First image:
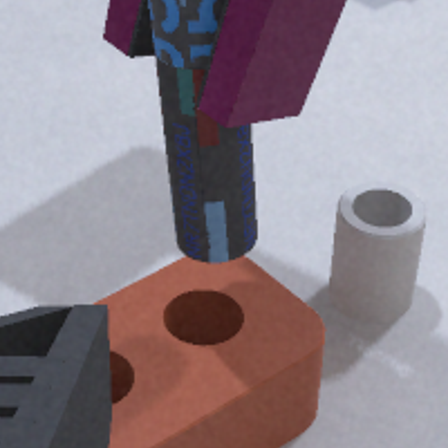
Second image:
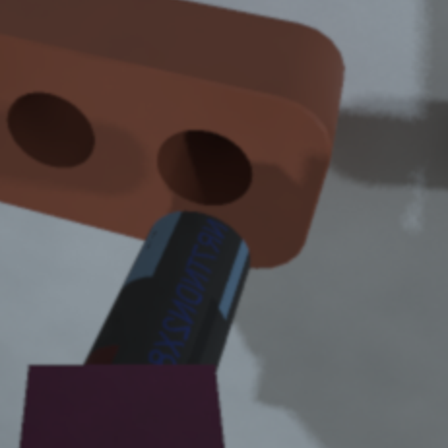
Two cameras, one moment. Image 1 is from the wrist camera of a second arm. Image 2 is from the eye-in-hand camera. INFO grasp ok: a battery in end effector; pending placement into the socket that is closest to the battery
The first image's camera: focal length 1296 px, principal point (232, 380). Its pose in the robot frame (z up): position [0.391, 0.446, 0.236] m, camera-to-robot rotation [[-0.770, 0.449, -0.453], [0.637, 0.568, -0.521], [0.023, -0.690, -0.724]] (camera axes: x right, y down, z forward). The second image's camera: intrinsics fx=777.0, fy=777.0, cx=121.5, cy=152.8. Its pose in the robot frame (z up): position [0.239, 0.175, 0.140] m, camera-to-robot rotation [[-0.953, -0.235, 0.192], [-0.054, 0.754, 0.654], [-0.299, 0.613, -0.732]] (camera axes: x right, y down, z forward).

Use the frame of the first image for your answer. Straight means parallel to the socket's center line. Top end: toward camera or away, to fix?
toward
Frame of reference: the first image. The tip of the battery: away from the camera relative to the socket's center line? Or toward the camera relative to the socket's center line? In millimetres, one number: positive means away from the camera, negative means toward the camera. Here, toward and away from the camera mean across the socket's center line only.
2.8
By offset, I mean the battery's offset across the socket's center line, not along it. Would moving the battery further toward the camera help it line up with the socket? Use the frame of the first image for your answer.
Yes
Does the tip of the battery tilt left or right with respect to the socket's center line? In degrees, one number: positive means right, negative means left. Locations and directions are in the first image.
5
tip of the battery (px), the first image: (217, 238)
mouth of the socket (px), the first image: (203, 317)
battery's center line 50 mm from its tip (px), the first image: (199, 37)
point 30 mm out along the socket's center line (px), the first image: (204, 216)
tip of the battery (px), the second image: (198, 252)
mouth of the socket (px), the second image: (203, 169)
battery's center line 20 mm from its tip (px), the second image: (164, 336)
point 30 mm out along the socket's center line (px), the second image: (163, 282)
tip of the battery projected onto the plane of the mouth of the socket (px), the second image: (224, 172)
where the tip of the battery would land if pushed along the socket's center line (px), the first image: (215, 309)
